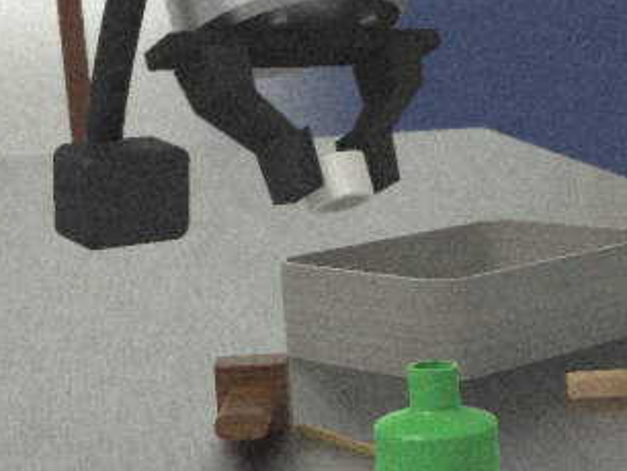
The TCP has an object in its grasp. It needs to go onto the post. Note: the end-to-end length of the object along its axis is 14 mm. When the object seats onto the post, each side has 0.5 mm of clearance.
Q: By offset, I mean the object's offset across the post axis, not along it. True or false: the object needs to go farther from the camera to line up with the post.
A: False
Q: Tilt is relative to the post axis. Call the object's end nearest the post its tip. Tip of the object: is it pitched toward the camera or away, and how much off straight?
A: Toward, 19.5°
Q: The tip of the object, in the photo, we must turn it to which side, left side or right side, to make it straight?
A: left
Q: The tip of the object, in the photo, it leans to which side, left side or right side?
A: right
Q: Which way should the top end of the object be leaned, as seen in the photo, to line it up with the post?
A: Right
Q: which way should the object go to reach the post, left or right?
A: right
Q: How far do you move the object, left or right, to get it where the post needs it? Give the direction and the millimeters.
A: 25.2 mm right
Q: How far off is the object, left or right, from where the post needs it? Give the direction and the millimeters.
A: 25.2 mm left
